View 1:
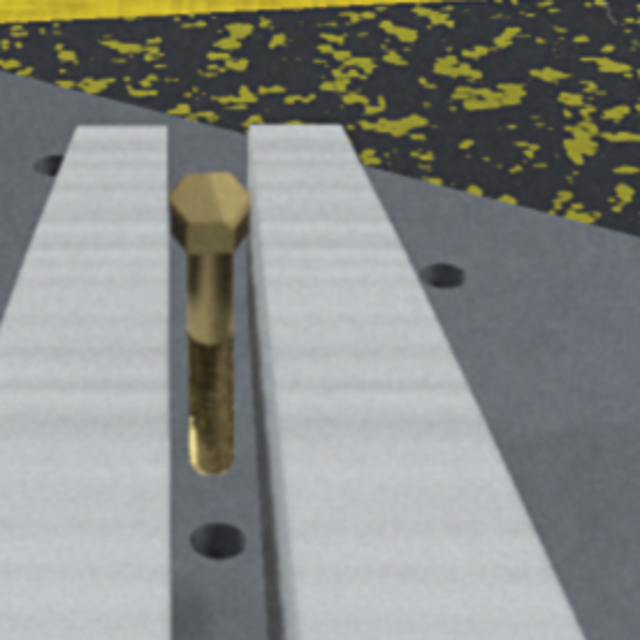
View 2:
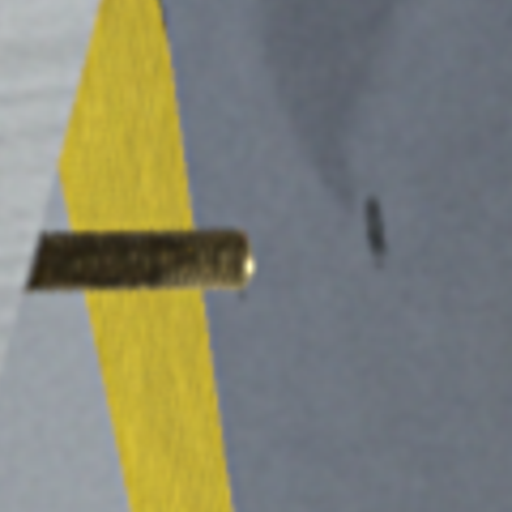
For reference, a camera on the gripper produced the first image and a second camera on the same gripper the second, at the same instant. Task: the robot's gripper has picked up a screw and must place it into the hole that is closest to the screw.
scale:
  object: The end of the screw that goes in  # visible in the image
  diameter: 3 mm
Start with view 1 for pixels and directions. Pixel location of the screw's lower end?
(212, 459)
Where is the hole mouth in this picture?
(218, 541)
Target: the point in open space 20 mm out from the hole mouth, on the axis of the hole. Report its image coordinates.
(219, 287)
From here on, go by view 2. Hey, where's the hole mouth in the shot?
(375, 229)
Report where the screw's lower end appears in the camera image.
(241, 258)
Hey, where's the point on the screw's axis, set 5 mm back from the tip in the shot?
(141, 260)
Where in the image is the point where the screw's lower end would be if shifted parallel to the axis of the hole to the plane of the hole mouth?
(376, 240)
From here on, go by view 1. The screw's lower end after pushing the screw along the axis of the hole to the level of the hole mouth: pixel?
(212, 537)
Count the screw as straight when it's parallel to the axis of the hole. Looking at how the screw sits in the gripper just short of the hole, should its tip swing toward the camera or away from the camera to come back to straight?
Its tip should swing 14° toward the camera.
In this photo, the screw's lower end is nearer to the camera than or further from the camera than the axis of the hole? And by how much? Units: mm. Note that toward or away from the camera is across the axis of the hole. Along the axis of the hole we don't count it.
further, 0.3 mm
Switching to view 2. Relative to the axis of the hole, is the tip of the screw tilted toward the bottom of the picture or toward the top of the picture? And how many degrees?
down, 6°
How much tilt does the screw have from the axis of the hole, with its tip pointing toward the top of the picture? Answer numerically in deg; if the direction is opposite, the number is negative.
-6
